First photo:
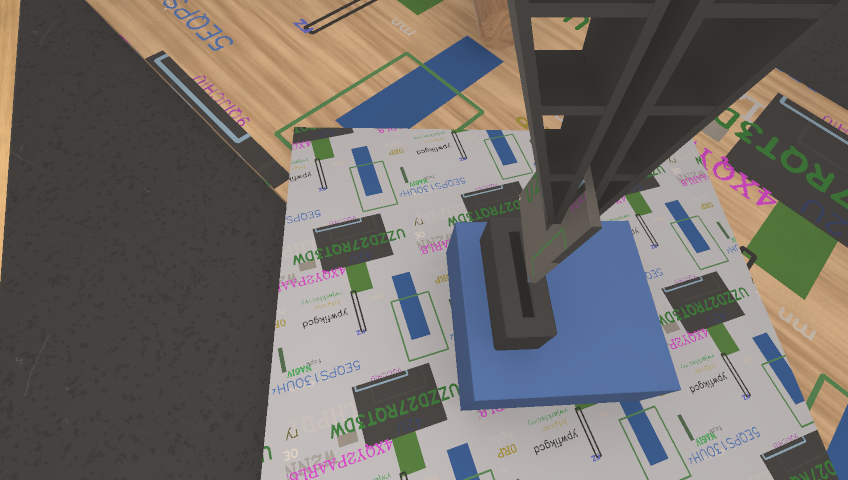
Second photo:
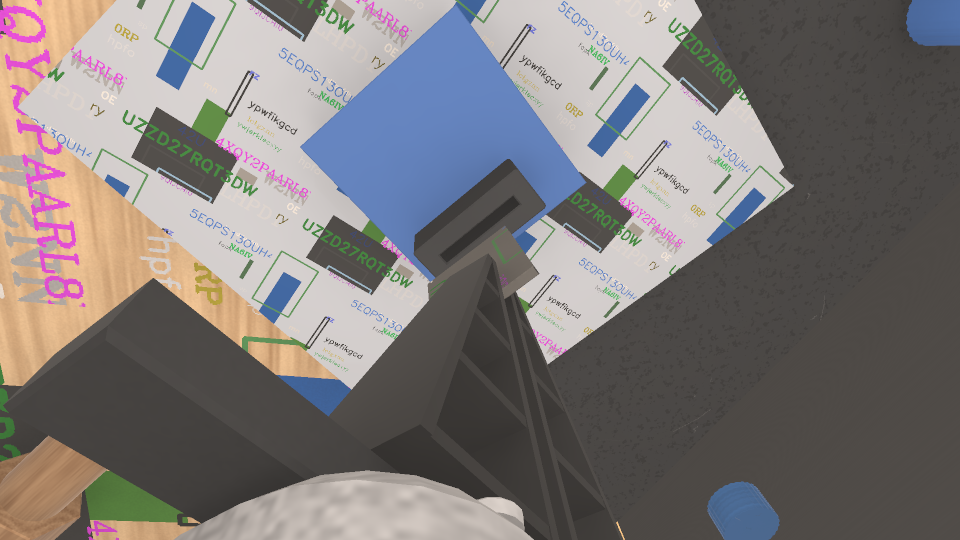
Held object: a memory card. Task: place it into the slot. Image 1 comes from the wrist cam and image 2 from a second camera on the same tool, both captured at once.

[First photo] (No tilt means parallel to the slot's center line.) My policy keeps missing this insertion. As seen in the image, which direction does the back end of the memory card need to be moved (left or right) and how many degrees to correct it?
Left, 3 degrees
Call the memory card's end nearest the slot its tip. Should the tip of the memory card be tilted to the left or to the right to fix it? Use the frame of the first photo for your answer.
The tip should be tilted to the right.
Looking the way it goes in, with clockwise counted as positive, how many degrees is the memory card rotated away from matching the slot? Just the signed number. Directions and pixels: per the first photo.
+3
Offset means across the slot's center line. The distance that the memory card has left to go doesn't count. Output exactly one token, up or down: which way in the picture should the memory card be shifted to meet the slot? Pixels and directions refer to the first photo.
down
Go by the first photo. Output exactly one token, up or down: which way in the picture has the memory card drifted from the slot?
up
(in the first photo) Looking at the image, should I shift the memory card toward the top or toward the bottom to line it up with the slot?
Shift it toward the bottom of the image.
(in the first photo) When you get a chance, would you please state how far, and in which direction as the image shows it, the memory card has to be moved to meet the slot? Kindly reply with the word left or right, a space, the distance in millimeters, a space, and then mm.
right 0.9 mm
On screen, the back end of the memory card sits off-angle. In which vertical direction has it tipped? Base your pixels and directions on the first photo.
Down
